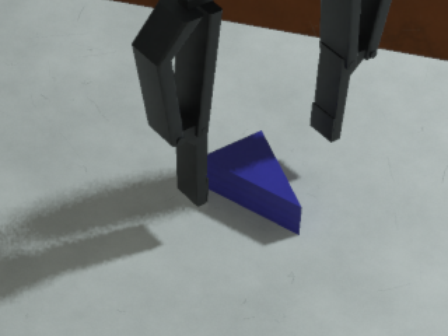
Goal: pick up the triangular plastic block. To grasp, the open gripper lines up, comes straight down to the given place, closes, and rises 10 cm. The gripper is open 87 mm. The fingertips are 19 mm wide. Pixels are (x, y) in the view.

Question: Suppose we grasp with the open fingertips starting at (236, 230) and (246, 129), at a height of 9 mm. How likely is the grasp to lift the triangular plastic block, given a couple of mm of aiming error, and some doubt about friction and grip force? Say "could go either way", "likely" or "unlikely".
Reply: could go either way
